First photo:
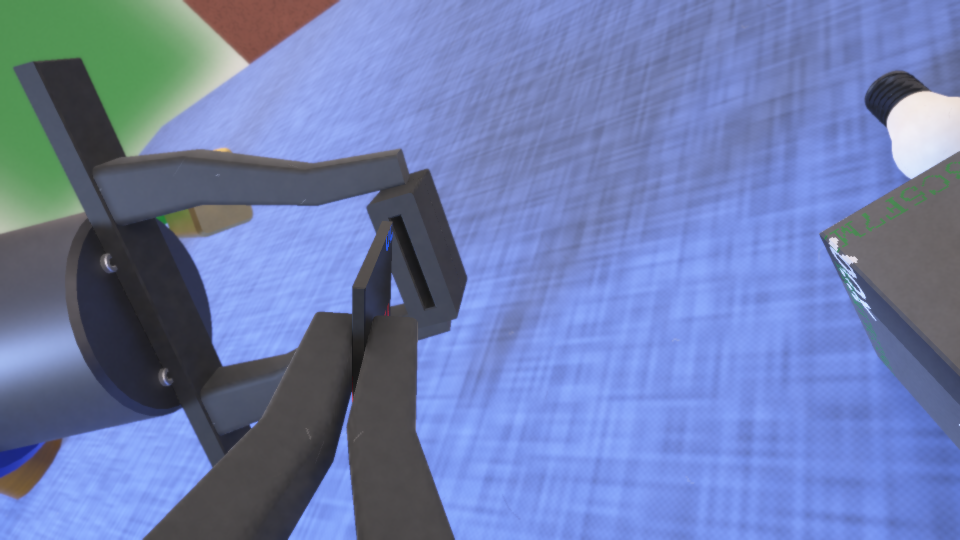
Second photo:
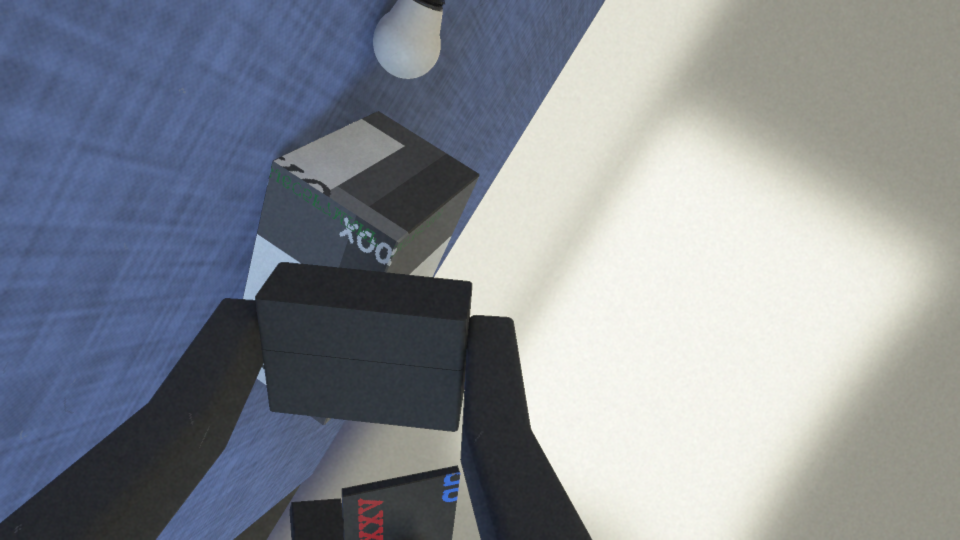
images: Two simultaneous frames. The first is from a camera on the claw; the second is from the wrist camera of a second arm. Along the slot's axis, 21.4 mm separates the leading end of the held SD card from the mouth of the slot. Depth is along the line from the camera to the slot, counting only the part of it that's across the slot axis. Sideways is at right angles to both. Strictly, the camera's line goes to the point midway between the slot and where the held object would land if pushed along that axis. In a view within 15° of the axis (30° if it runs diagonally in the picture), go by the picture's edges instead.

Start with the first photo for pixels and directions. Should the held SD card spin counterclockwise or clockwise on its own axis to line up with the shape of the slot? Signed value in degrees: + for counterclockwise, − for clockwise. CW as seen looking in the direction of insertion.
+22
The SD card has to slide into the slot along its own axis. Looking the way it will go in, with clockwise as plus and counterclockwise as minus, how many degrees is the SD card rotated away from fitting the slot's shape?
+22°
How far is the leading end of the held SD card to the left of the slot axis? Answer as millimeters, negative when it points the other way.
+4.0
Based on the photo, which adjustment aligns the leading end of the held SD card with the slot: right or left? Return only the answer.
Right
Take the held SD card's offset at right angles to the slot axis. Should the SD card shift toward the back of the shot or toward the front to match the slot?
Toward the back
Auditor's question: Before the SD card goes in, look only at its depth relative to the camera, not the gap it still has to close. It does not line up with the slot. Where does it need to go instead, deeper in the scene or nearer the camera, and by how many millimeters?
Deeper in the scene, 4.6 mm
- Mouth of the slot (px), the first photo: [413, 263]
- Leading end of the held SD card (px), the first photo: [386, 275]
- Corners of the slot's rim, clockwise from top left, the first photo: [390, 218], [400, 215], [435, 306], [425, 309]
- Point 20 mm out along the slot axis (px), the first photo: [395, 299]
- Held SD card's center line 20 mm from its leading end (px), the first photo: [370, 320]
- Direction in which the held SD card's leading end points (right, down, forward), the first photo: [0.00, -0.39, 0.92]
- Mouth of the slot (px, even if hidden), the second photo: [370, 398]
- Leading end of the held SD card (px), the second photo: [402, 480]
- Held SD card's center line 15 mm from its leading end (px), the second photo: [400, 523]
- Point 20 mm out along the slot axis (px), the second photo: [371, 473]
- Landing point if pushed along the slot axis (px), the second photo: [403, 400]
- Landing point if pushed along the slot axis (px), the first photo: [406, 240]
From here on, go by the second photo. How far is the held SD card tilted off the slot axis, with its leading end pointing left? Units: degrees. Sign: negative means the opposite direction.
-1
